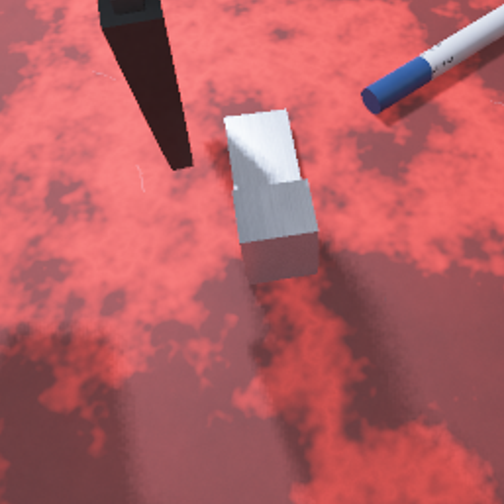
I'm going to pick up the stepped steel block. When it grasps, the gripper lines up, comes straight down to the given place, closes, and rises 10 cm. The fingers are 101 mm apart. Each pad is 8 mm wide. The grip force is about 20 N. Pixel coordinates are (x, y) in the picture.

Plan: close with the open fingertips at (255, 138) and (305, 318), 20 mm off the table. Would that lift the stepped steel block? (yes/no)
yes
